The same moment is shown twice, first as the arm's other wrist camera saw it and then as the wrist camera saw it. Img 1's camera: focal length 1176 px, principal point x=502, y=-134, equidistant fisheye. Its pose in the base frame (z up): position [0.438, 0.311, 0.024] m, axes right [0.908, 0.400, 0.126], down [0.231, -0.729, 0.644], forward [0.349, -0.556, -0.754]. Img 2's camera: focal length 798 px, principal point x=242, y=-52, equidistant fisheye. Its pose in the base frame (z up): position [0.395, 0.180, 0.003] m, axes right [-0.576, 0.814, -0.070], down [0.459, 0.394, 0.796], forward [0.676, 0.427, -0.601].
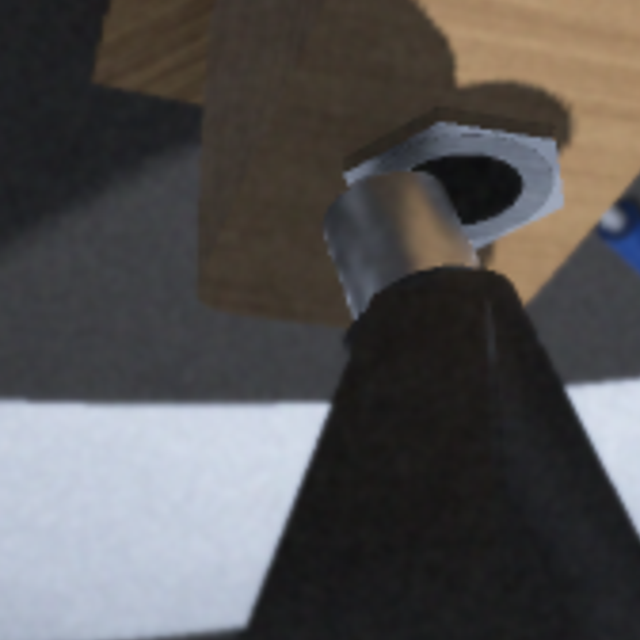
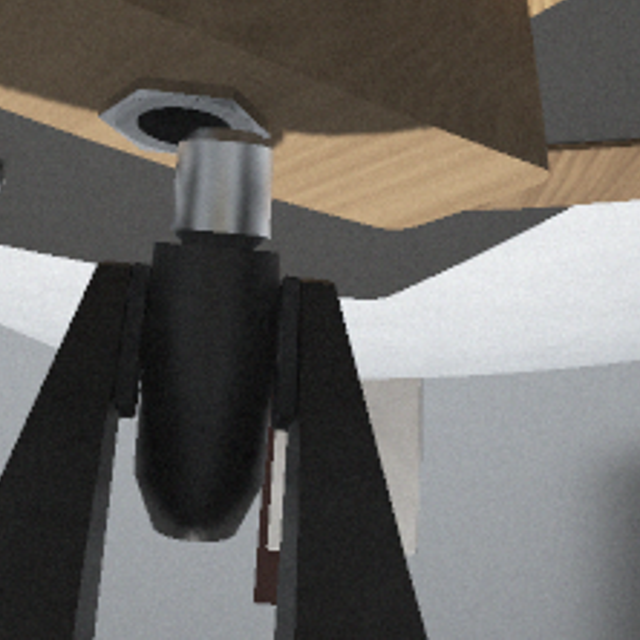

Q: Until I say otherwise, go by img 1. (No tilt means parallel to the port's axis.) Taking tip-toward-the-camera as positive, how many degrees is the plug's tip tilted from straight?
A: -2 degrees

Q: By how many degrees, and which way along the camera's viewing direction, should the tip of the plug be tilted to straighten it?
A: 2° toward the camera

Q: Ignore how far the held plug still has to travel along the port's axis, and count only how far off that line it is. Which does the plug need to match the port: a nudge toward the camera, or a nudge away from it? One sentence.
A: It needs a nudge away from the camera.

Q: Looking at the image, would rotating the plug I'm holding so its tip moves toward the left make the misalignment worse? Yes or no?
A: Yes

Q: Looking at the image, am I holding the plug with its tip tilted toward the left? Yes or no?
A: Yes
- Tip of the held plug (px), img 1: x=378, y=199
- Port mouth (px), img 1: x=457, y=191
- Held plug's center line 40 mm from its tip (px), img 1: x=554, y=598
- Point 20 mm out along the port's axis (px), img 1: x=482, y=379
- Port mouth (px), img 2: x=184, y=127
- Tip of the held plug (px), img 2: x=228, y=133
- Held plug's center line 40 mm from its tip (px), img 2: x=200, y=456
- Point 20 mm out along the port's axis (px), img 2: x=167, y=274
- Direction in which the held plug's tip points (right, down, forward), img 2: [0.08, -0.92, 0.38]
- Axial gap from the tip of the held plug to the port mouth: 3.2 mm
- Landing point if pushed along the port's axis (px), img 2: x=230, y=110
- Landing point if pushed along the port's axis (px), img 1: x=376, y=170
